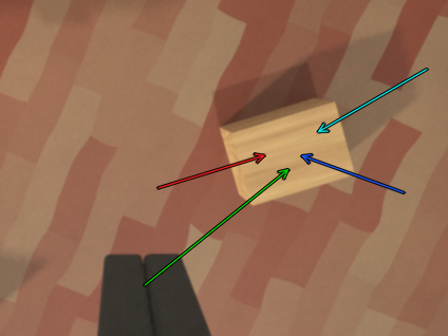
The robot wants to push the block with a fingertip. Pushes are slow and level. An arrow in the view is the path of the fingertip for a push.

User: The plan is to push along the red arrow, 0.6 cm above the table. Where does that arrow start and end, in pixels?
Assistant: From (158, 187) to (264, 155)

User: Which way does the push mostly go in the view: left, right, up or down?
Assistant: right

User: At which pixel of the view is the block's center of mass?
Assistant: (284, 150)

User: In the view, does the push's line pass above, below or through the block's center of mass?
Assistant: Through it

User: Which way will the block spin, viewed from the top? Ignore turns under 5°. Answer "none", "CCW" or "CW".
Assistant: none
